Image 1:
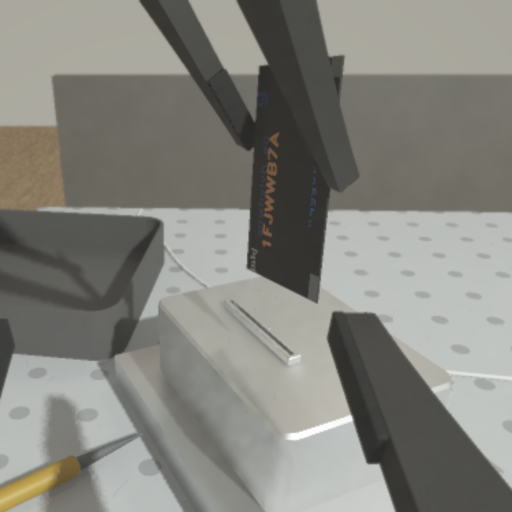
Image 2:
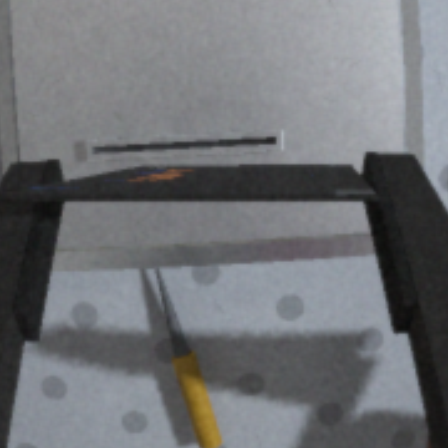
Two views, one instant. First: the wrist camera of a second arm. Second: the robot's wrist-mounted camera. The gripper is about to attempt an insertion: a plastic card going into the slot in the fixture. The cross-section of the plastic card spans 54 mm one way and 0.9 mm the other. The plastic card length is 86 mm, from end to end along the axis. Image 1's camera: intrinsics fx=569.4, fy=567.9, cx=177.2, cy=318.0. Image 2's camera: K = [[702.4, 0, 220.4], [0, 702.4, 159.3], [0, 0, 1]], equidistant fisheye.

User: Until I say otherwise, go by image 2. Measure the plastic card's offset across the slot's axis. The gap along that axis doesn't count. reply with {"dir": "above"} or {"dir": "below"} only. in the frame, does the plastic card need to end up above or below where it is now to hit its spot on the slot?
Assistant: {"dir": "above"}
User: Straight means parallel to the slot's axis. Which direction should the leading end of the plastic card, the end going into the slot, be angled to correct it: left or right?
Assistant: left
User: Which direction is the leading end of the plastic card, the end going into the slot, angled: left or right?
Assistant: right
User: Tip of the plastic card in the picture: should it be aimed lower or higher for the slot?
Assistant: higher
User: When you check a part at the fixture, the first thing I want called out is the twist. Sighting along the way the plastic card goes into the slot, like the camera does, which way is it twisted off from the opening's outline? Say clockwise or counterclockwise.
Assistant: clockwise
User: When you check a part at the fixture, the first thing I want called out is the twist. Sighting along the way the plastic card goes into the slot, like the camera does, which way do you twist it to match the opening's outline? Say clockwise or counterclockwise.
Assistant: counterclockwise
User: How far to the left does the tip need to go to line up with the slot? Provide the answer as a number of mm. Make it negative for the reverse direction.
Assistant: 17.1
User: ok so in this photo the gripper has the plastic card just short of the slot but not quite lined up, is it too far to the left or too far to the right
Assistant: too far to the right
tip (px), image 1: (278, 284)
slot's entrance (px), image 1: (259, 325)
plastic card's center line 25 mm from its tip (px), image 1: (283, 225)
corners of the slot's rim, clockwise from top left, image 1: (229, 300), (232, 300), (294, 353), (290, 354)
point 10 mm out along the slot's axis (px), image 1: (260, 306)
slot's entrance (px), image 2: (183, 145)
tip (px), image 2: (245, 166)
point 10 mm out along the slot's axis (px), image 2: (181, 149)
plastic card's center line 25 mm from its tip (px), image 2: (232, 172)
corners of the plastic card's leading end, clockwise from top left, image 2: (148, 165), (345, 163), (345, 167), (148, 168)
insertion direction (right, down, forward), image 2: [-0.01, -0.13, 0.99]
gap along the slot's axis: 29.9 mm
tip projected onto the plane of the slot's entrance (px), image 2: (240, 152)
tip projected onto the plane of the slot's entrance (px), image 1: (273, 344)
